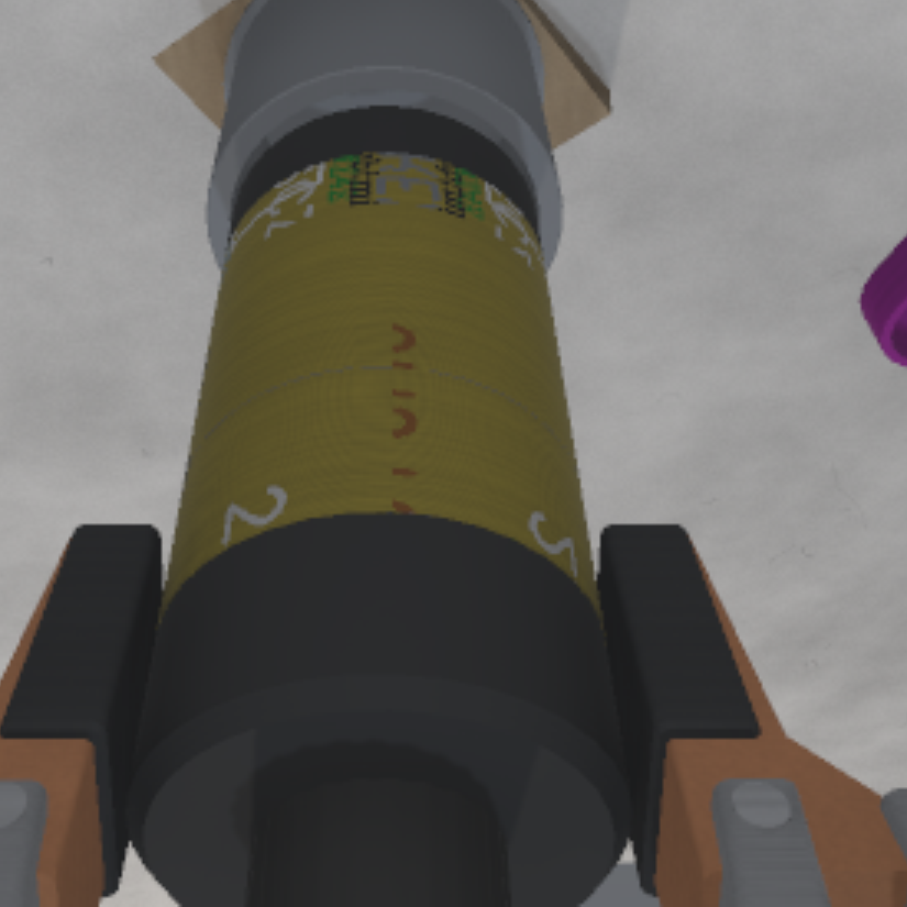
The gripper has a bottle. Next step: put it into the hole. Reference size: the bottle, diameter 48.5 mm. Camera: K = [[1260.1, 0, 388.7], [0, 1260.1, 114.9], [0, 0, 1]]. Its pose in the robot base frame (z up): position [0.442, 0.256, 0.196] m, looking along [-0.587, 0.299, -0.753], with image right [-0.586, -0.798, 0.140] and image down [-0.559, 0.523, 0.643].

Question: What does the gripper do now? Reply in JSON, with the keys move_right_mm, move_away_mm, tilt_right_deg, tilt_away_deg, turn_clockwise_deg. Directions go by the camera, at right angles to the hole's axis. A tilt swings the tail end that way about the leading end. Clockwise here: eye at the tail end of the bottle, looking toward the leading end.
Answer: {"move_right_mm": 0.0, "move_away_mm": 1.4, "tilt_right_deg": 0, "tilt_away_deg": -2, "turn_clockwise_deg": 0}
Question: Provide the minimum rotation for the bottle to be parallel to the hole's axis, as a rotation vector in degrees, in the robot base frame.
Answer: [1, 1, 0]
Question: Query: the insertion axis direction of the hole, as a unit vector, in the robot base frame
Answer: [-0.23, 0.00, -0.97]
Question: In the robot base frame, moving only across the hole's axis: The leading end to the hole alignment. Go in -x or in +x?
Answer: -x
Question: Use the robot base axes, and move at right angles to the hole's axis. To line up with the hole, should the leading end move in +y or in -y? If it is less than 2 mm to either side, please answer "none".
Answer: none
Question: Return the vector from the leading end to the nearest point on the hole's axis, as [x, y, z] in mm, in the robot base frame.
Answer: [-1.1, 0.9, 0.3]
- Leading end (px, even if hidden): [384, 228]
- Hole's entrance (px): [384, 224]
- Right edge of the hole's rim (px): [538, 224]
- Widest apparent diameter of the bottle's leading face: 277 px
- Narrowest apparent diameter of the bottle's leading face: 222 px
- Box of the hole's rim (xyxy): [230, 89, 538, 344]
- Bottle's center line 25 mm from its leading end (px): [383, 333]
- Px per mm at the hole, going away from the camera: 5.1
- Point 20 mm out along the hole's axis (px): [384, 302]
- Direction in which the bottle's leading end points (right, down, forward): [0.00, -0.53, 0.85]
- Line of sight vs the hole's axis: 35 degrees
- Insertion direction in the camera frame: [0.00, -0.50, 0.87]
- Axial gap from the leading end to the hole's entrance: 3 mm
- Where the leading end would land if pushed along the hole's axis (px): [384, 217]
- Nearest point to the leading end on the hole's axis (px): [384, 235]
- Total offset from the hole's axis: 1 mm
